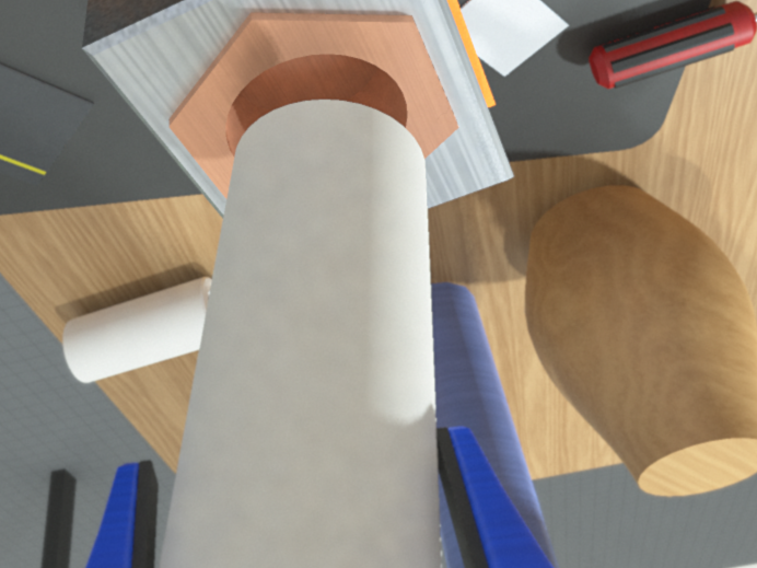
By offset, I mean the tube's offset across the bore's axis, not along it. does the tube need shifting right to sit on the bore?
no
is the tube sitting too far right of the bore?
yes
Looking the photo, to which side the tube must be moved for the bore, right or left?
Left
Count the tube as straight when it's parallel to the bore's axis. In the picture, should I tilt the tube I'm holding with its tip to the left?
Yes
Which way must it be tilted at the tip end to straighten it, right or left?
left
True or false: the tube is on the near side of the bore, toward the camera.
True
